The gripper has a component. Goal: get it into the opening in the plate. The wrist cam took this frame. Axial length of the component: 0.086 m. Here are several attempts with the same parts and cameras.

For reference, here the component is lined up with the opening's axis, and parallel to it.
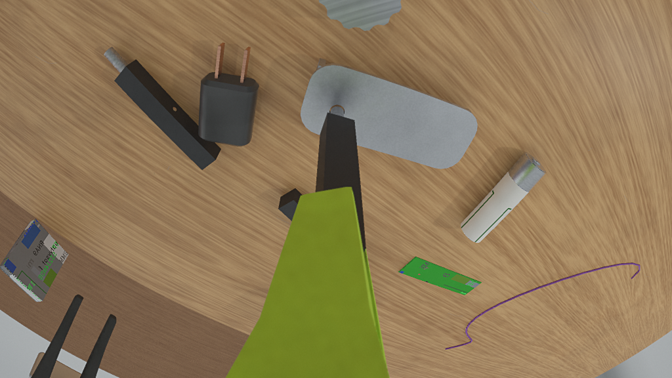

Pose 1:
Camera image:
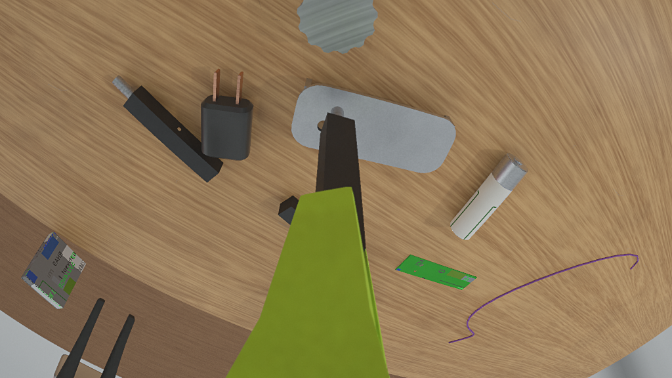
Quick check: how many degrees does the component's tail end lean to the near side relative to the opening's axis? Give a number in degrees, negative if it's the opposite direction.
0
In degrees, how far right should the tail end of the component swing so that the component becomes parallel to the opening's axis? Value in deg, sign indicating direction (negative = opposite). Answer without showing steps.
0

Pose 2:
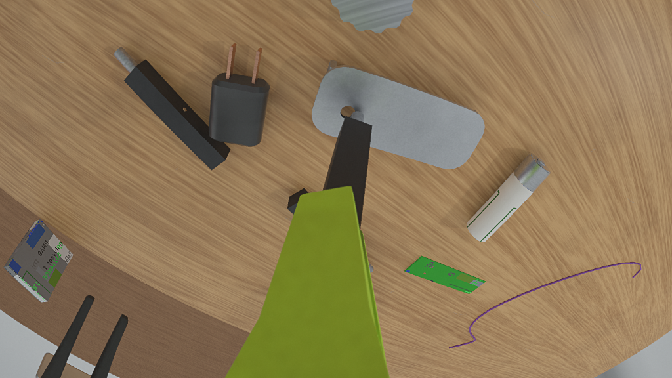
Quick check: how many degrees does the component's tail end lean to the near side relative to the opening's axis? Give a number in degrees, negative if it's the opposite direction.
+2
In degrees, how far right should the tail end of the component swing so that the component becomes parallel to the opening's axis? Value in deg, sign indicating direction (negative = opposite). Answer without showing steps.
+8

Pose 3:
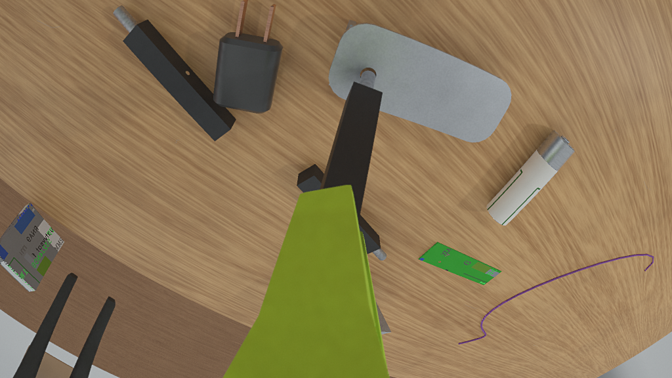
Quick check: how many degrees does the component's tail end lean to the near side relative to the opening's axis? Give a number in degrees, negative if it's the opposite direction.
-12
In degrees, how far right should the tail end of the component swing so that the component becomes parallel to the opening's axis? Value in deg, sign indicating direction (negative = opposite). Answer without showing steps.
+15

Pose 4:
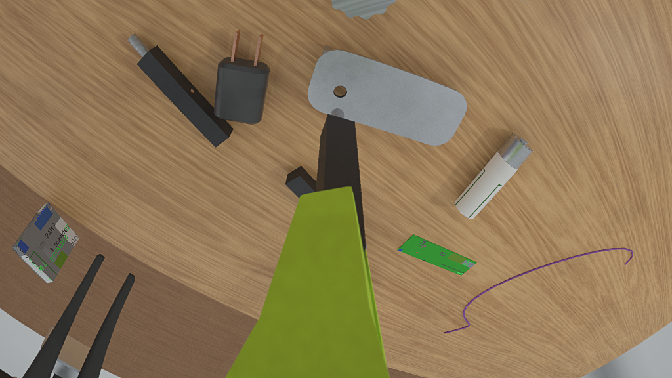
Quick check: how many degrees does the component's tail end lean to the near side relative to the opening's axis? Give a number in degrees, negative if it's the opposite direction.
0
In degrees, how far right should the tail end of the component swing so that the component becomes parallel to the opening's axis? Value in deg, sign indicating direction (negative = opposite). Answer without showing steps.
0

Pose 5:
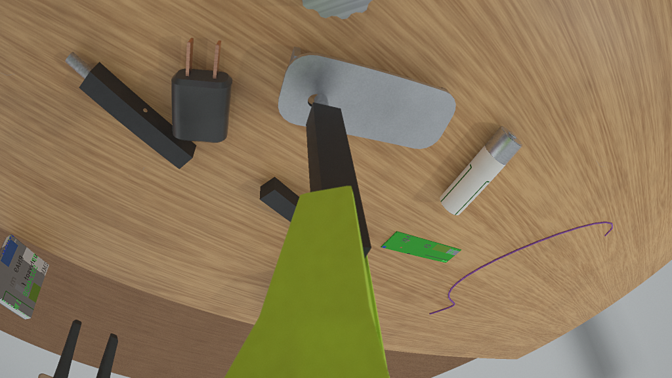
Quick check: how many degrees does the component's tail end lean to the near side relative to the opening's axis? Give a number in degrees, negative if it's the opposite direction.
+1
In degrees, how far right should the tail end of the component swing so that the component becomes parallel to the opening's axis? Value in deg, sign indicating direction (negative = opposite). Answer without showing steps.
+1

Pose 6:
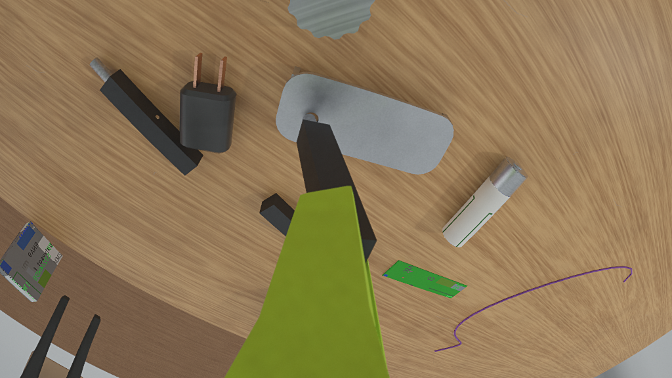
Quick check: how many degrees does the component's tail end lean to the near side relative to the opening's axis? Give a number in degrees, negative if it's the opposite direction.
+5
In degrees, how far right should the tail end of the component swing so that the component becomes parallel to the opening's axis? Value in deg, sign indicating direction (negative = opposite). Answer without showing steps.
-10

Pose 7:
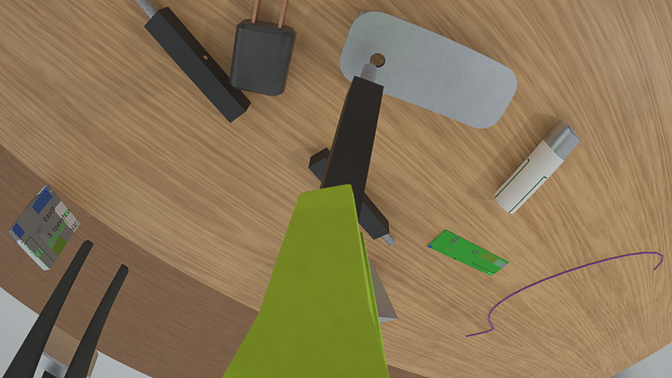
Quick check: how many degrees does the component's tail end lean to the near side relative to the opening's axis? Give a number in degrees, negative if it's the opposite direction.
-16
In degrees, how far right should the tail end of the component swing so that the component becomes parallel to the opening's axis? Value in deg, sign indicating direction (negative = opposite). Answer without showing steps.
+12
